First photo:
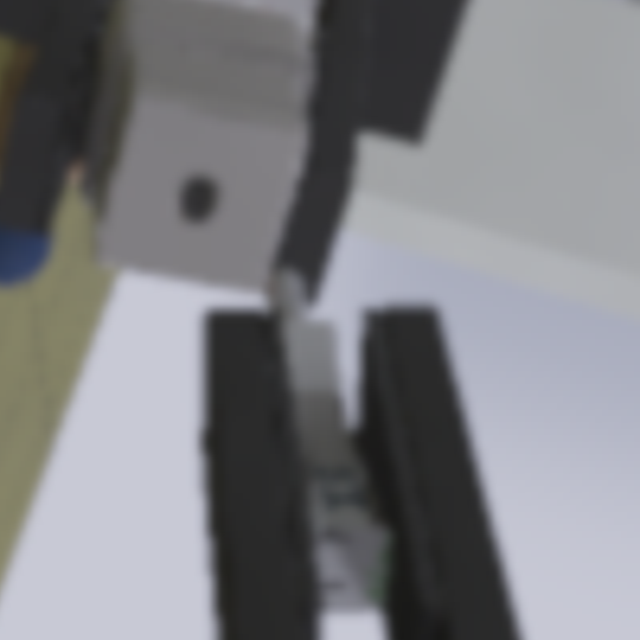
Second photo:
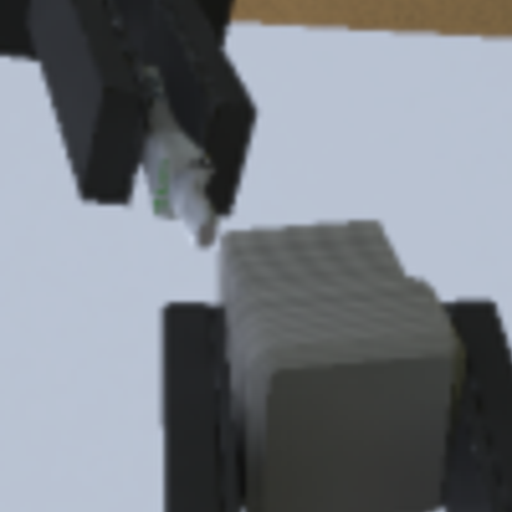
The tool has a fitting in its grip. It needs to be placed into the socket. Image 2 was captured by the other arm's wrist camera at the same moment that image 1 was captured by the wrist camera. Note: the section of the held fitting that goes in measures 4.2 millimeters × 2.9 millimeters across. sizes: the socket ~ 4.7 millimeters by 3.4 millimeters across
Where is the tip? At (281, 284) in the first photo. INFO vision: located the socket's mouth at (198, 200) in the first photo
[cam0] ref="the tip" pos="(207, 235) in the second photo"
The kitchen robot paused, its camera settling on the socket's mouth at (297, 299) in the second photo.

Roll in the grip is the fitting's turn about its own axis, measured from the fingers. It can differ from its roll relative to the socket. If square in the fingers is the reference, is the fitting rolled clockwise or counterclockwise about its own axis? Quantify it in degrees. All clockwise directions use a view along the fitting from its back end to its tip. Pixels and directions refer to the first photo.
Can't tell exactly from this view: somewhere between 27° clockwise and 4° counterclockwise. A closer look or another angle would help.

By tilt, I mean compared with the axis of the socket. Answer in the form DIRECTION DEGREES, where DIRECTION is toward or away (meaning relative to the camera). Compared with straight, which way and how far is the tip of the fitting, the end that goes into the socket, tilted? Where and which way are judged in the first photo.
toward 3

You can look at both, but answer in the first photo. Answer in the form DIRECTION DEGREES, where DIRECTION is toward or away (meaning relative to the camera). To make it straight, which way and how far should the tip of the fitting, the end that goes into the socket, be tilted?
away 3
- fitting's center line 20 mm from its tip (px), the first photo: (313, 423)
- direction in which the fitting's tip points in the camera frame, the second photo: [0.20, 0.49, -0.85]
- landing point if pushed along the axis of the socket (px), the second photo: (230, 302)

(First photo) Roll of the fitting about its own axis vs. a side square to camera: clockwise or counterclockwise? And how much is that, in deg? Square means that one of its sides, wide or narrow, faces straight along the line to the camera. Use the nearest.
Hard to tell from this view: probably between 26° clockwise and 9° counterclockwise. I'd look again from closer, or from another side.

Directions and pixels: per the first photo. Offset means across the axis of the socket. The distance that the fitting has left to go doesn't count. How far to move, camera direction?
2.0 mm toward the camera.

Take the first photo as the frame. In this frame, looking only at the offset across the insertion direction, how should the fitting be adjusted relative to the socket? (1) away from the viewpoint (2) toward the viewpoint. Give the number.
2

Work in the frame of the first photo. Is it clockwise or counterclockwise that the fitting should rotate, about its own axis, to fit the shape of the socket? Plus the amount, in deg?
Can't tell exactly from this view: somewhere between 28° clockwise and 3° counterclockwise. I'd look again from closer, or from another side.
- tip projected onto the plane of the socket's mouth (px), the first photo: (271, 211)
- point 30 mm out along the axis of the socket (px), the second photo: (239, 158)
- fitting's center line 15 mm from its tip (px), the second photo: (174, 173)
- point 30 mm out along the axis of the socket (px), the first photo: (210, 377)
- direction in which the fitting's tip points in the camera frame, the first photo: [-0.03, -0.57, 0.82]
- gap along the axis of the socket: 13.3 mm

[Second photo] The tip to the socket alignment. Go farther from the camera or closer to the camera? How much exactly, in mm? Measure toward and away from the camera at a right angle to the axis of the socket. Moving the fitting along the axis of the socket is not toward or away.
2.4 mm farther

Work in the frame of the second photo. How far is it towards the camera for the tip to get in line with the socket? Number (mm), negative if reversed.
-2.4
